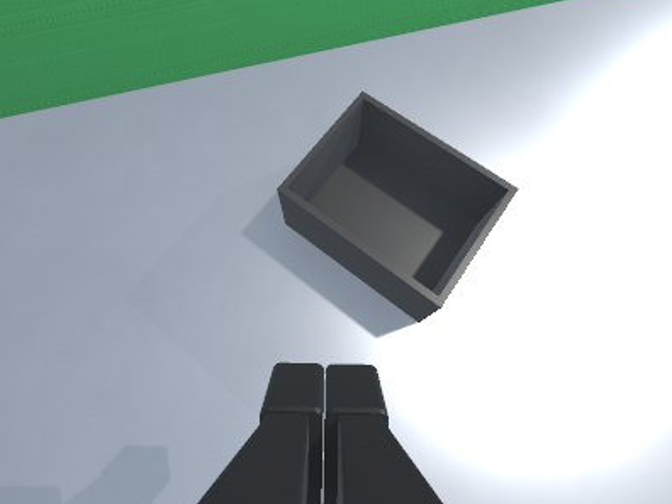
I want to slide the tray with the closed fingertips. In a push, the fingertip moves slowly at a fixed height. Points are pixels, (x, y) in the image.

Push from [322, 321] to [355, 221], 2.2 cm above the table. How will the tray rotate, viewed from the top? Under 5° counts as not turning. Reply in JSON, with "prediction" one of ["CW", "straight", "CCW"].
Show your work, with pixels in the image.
In the image, it goes mostly up.
The center of mass is at [389, 211].
The push's line passes left of the center of mass.
Pushing up, left of the center of mass, turns it clockwise.
Answer: {"prediction": "CW"}
